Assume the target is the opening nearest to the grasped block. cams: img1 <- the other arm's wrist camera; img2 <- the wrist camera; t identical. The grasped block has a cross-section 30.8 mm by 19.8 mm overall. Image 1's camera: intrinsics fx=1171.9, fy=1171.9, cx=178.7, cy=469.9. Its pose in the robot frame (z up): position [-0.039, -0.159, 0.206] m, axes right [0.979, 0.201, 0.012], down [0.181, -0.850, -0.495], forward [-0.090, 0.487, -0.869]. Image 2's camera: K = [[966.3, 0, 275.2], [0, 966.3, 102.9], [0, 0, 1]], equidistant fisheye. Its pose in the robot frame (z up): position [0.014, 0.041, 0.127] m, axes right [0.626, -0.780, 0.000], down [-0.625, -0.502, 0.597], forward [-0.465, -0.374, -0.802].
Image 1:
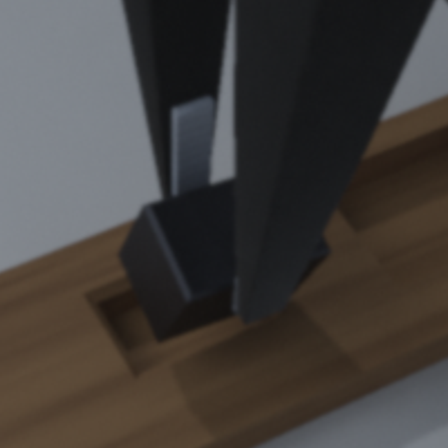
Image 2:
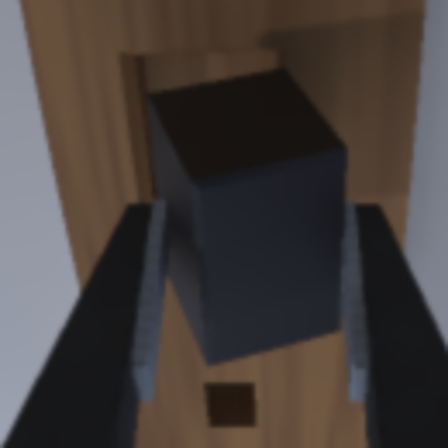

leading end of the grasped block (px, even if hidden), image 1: (204, 277)
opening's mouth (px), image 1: (185, 303)
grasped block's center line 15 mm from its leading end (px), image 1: (226, 246)
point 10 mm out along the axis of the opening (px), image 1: (186, 272)
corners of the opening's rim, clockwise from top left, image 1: (95, 296), (227, 242), (275, 310), (140, 368)
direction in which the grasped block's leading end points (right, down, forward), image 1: [-0.26, 0.24, 0.94]
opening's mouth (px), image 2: (208, 145)
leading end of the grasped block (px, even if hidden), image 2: (220, 170)
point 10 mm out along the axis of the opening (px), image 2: (205, 188)
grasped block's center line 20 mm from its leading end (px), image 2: (266, 251)
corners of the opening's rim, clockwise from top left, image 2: (132, 61), (272, 59), (276, 218), (153, 219)
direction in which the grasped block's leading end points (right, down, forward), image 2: [-0.34, -0.47, 0.81]
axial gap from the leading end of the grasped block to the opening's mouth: 0.0094 m
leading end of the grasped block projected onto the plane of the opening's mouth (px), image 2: (223, 129)
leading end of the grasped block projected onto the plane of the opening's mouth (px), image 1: (203, 306)

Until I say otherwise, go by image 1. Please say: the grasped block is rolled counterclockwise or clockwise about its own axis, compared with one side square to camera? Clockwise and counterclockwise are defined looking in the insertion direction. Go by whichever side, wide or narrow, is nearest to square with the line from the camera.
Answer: clockwise

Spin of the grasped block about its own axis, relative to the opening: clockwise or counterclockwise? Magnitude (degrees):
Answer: clockwise, 1 degree

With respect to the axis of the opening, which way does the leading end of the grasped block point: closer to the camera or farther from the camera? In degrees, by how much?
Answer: farther, 15 degrees
